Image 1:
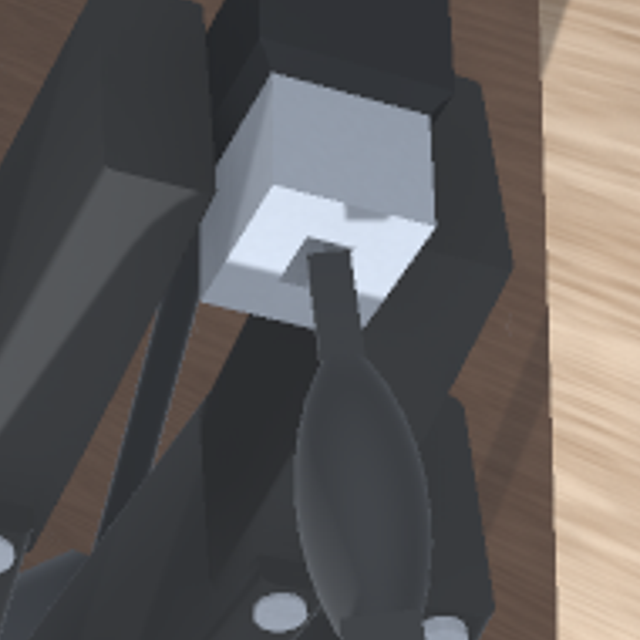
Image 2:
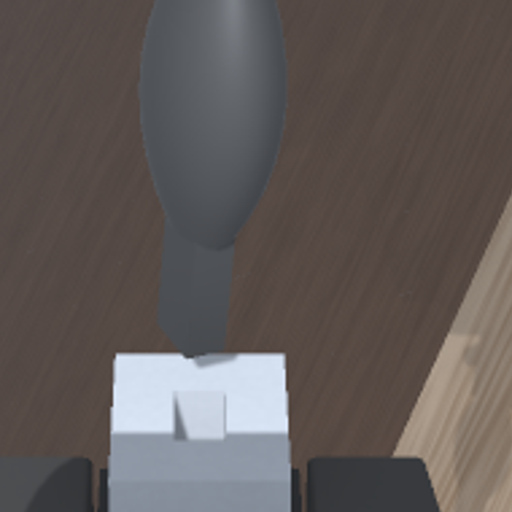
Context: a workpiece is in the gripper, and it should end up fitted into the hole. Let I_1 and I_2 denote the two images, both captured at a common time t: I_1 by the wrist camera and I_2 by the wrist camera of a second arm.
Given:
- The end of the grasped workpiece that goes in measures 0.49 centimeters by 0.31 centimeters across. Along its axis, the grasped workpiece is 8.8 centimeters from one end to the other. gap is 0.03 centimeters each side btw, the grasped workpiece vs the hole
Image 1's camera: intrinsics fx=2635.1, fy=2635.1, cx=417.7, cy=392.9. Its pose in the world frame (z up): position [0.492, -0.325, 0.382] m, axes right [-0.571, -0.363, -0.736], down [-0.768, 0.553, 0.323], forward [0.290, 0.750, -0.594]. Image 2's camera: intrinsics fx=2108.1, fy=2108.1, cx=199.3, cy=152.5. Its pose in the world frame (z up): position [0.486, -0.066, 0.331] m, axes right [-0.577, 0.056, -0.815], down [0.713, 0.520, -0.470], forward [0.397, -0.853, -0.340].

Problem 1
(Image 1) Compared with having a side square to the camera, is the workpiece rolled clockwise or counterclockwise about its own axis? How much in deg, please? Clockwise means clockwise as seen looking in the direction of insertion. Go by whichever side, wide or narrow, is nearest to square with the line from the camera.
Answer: clockwise, 2°

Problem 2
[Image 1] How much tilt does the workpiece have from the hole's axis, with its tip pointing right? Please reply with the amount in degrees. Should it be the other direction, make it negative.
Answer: -5

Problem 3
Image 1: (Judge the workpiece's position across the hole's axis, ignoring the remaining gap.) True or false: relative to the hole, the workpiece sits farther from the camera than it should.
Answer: False

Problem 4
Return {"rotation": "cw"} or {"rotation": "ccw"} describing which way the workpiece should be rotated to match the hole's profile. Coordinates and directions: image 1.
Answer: {"rotation": "cw"}

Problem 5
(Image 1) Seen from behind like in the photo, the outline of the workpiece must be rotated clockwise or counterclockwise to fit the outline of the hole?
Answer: clockwise

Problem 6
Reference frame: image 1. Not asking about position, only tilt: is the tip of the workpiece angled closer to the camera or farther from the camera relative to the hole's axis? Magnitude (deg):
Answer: farther, 1°

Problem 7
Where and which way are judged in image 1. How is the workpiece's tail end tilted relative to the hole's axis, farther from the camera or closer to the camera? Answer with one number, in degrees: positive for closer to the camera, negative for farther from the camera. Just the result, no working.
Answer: 1
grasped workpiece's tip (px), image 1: (330, 272)
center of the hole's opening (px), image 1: (316, 264)
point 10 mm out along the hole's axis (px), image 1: (318, 376)
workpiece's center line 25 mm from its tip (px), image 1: (371, 570)
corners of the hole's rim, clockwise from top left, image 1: (307, 236), (355, 248), (324, 292), (277, 281)
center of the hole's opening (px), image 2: (199, 415)
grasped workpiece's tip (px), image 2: (190, 338)
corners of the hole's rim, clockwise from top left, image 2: (174, 391), (225, 391), (226, 440), (173, 440)
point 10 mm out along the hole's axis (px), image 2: (199, 300)
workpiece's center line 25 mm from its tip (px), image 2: (217, 24)
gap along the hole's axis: 3.8 mm
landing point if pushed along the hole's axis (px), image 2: (190, 380)
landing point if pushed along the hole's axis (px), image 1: (328, 230)

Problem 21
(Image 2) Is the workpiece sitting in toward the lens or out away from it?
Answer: out

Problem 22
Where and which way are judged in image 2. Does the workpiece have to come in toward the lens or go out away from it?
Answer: in
